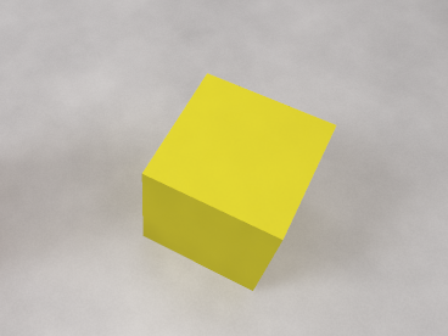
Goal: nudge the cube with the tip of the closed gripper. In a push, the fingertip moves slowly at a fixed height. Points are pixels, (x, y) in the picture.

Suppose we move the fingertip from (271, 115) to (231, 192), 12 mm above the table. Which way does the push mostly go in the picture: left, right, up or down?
down

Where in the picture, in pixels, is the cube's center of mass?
(230, 185)

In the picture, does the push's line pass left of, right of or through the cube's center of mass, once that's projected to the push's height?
Through it

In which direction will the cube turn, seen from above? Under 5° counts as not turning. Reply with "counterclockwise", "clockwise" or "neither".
neither
